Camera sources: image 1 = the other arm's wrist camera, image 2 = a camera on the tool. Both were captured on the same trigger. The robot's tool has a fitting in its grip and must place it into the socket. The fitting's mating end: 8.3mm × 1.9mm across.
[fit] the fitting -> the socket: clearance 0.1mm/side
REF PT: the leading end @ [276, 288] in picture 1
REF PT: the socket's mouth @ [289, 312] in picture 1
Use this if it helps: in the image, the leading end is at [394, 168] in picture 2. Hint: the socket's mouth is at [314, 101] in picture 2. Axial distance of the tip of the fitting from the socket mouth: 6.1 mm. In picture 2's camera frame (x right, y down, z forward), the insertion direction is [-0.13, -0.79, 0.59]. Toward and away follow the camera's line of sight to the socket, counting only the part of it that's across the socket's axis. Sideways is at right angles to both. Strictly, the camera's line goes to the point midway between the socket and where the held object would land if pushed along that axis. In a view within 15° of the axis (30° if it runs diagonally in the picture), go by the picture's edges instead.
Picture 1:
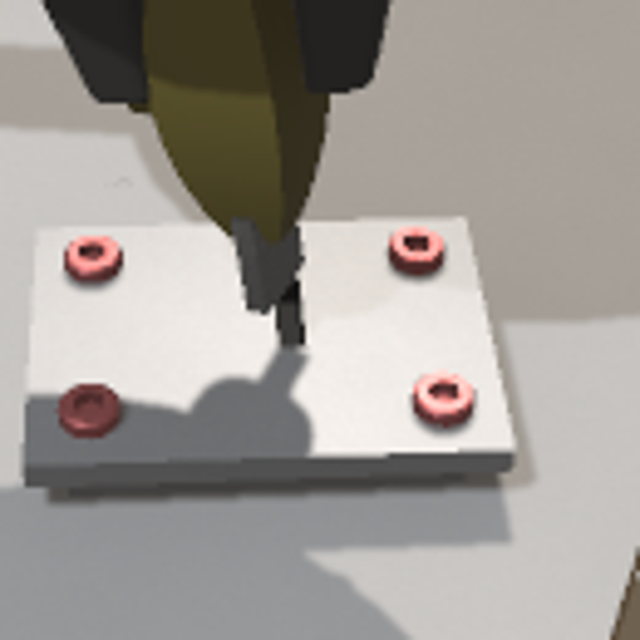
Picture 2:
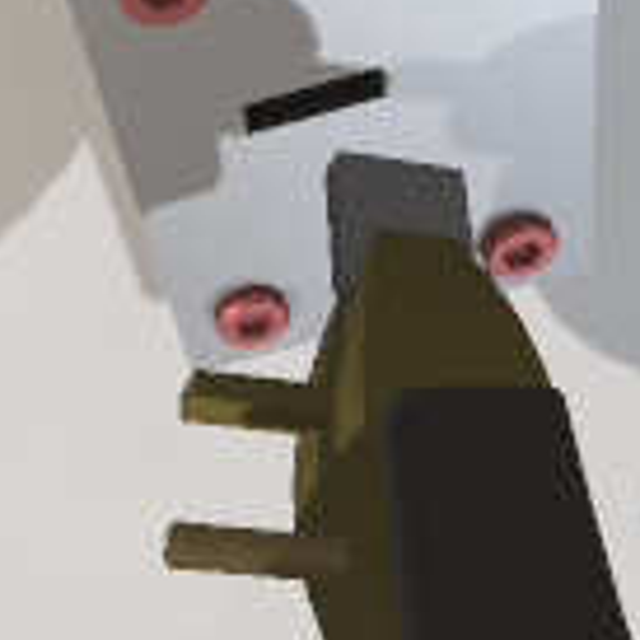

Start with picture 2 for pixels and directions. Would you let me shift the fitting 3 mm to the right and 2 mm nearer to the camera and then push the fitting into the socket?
Not yet. That move goes the wrong way. Tilt the fitting's tail end 11 degrees to the right and 8 degrees nearer to the camera, pivoting on its leading end. Roll it 27 degrees anticlockwise, as seen from its tail end. Shift the fitting 3 mm to the left and 2 mm nearer to the camera. Then push it straight in.
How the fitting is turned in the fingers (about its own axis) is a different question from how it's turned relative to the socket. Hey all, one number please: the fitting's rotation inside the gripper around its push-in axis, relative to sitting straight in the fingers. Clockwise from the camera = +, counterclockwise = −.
13°
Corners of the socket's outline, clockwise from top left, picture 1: [274, 281], [297, 280], [303, 344], [280, 345]
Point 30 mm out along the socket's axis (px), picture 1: [297, 34]
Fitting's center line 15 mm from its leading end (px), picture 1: [250, 136]
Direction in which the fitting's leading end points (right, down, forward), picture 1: [0.14, 0.83, 0.54]
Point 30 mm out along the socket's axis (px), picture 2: [437, 485]
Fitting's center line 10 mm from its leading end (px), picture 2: [407, 308]
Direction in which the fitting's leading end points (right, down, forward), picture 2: [0.00, -0.90, 0.44]
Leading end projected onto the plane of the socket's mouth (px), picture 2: [371, 103]
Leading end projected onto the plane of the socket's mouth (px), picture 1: [275, 339]
